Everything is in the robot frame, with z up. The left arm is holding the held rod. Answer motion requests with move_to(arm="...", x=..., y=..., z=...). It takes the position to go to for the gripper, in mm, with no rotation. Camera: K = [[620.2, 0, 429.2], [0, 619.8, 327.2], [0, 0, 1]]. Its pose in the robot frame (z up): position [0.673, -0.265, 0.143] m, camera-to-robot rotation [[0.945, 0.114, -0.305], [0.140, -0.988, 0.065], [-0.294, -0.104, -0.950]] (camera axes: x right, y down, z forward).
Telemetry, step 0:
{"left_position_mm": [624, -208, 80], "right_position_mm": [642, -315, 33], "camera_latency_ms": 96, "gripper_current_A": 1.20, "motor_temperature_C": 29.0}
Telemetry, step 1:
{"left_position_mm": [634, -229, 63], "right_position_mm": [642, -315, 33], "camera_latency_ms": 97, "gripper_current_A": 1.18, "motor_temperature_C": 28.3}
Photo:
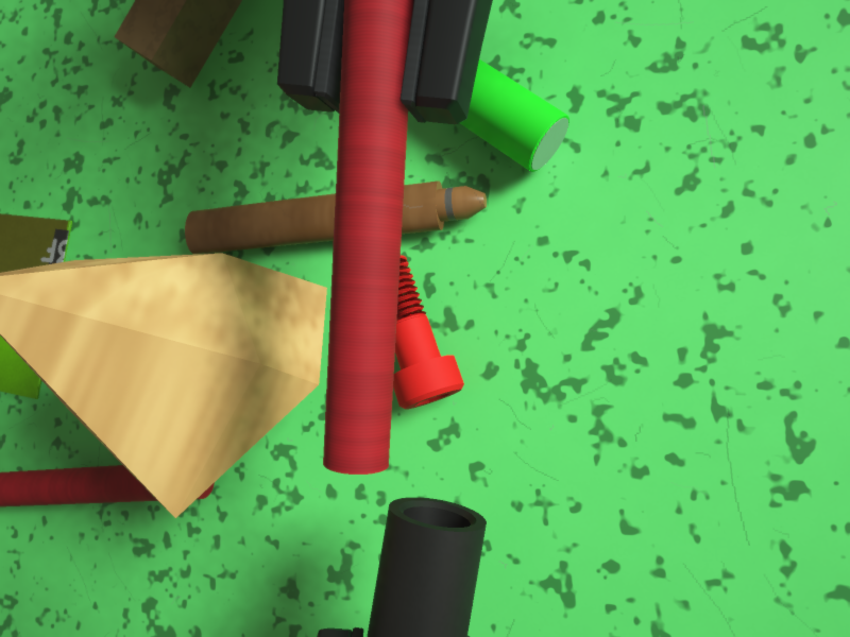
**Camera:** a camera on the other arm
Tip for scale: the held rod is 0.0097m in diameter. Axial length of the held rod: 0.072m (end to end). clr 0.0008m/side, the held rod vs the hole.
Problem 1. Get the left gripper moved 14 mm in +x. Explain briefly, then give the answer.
Now at [634, -229, 63]
Move by [14, 0, 0]
x: 634 + 14 = 648
y: -229 + 0 = -229
z: 63 + 0 = 63
Answer: move_to(arm="left", x=648, y=-229, z=63)
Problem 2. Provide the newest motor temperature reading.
28.3 C
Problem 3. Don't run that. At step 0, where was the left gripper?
[624, -208, 80]
